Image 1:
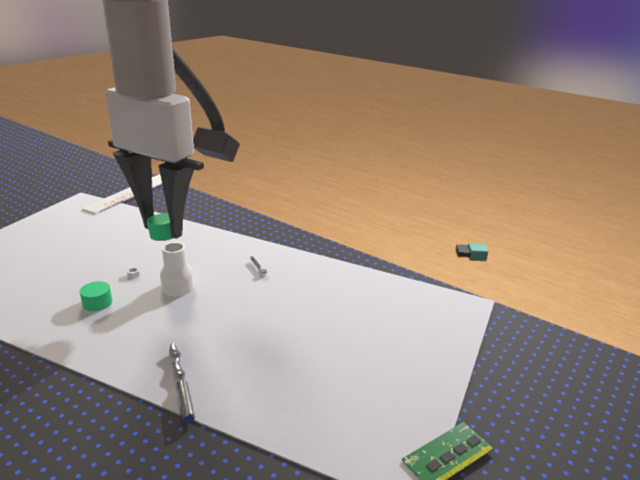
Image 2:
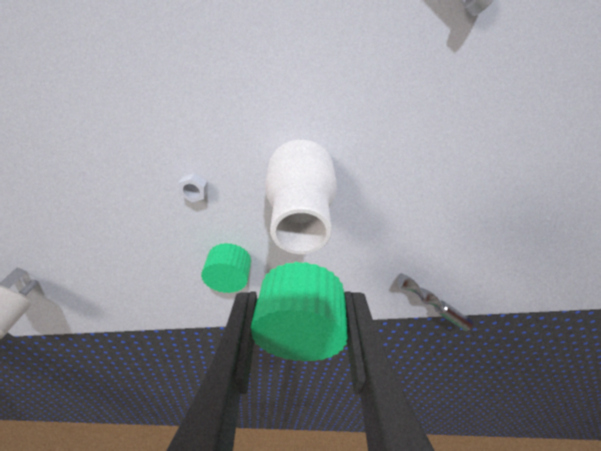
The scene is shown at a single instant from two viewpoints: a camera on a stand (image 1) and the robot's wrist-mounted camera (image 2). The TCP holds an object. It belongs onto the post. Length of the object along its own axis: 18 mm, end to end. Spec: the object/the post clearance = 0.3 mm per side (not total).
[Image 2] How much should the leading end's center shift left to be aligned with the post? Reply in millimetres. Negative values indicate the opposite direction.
0
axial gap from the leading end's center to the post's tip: 19 mm
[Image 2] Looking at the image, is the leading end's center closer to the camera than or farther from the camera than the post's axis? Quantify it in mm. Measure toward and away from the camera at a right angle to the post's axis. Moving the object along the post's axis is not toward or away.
farther, 10 mm
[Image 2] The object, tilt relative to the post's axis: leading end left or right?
right
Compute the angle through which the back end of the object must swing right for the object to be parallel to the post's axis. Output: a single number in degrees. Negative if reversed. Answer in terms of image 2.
5
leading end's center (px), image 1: x=164, y=234
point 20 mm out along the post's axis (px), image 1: x=171, y=230
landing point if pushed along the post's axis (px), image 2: x=302, y=252
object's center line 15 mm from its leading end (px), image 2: x=298, y=329
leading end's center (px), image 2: x=302, y=290
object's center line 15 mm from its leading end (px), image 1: x=162, y=221
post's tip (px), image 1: x=173, y=247
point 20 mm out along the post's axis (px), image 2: x=301, y=272
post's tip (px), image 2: x=301, y=233
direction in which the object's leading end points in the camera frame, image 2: [0.08, -0.62, 0.78]
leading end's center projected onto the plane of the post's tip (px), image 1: x=166, y=251
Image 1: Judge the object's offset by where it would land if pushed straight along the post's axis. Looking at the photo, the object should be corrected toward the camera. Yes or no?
No
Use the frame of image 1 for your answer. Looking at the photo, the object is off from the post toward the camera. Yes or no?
Yes
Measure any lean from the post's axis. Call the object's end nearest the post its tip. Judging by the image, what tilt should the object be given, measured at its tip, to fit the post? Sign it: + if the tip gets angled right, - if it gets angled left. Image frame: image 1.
-3°
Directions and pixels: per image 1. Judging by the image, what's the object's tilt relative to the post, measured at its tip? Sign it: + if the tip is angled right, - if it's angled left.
3°
